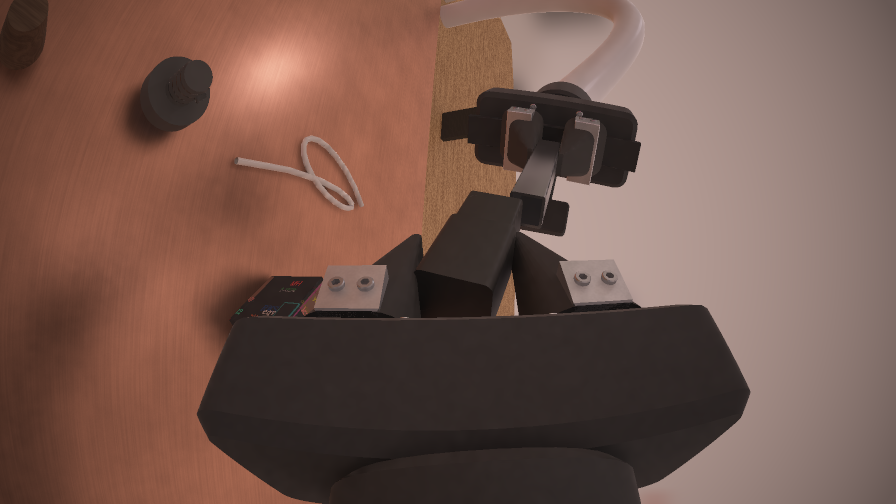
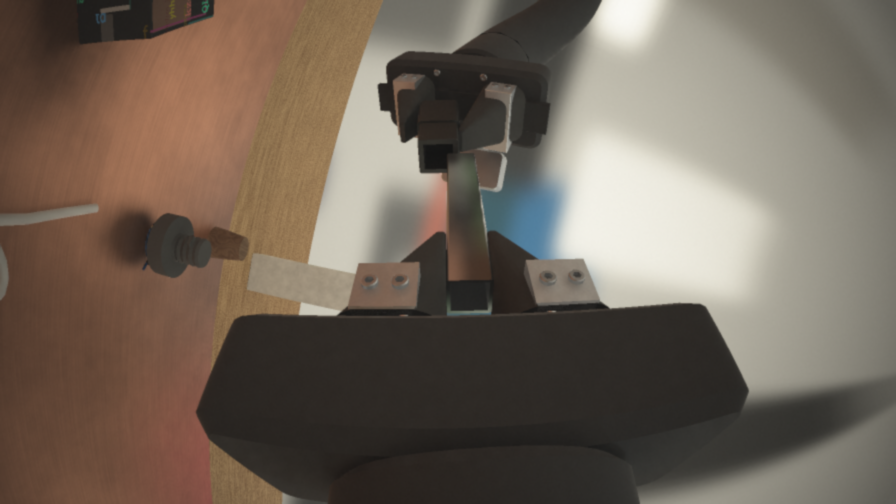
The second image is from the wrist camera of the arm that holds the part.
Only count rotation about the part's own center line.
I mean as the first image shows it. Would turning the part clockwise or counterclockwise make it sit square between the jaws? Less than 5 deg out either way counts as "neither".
neither

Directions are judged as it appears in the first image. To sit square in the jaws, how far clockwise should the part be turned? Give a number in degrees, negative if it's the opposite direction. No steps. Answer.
0.0
